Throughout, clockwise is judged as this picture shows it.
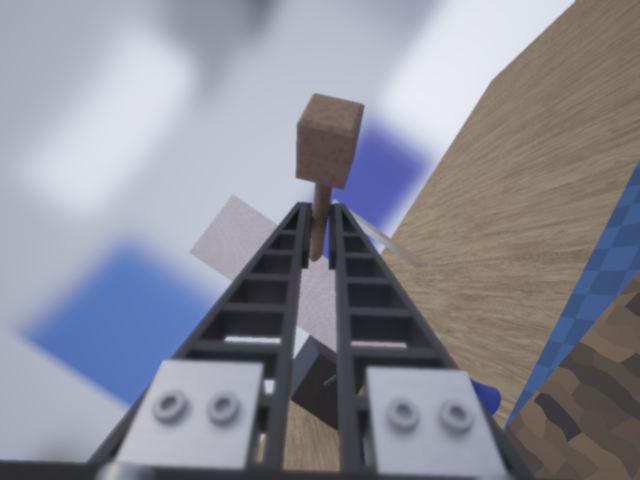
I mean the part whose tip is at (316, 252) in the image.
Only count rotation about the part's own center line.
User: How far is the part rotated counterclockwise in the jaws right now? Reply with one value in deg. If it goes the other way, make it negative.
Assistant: -14
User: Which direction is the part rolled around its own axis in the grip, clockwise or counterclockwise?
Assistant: clockwise
